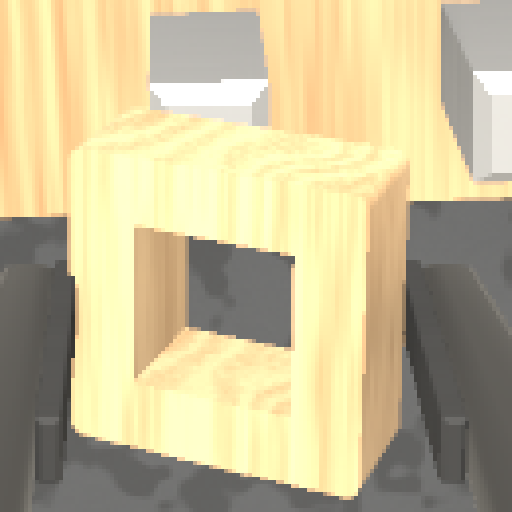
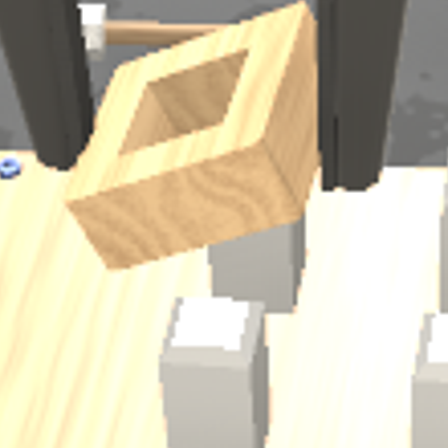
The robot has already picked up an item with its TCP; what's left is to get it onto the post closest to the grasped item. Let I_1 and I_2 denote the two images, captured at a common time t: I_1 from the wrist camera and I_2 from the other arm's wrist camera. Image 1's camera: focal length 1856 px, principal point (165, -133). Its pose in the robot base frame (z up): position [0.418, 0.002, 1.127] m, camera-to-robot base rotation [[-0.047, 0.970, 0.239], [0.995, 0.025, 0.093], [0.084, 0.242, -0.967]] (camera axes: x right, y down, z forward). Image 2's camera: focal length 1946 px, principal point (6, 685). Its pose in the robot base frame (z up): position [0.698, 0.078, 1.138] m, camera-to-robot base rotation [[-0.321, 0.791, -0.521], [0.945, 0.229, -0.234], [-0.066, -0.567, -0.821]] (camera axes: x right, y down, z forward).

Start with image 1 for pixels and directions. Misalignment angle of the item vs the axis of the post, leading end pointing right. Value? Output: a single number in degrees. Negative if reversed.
+24
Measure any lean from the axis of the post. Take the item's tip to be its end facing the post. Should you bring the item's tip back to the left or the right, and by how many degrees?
The left, 24°
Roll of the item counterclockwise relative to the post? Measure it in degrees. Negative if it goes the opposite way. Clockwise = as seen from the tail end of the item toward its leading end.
-2
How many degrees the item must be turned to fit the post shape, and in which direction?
2° counterclockwise
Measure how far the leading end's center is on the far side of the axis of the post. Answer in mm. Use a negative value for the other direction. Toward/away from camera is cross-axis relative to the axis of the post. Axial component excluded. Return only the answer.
+1
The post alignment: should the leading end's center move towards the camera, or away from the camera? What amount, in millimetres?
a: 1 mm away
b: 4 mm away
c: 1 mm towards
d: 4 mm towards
c
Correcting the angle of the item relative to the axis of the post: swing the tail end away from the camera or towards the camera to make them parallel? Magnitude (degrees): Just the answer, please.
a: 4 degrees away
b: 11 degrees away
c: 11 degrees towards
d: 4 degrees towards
a
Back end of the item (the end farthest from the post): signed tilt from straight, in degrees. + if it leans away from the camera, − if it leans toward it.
-4°
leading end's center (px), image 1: (261, 268)
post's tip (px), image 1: (211, 145)
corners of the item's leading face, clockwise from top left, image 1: (126, 104), (410, 150), (400, 436), (125, 374)
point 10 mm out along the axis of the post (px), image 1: (213, 181)
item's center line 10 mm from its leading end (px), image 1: (222, 309)
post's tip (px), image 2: (210, 322)
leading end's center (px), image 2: (226, 176)
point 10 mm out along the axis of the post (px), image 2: (206, 271)
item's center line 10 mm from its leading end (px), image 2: (192, 117)
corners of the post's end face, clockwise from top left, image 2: (184, 297), (249, 301), (237, 348), (172, 343)
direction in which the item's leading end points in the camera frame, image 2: [0.51, 0.61, 0.60]
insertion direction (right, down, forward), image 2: [0.15, 0.58, 0.80]
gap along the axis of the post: 28 mm
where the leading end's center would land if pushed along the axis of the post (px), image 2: (237, 330)
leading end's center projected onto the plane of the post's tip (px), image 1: (248, 153)
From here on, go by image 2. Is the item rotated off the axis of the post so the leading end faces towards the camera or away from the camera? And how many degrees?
towards, 9 degrees
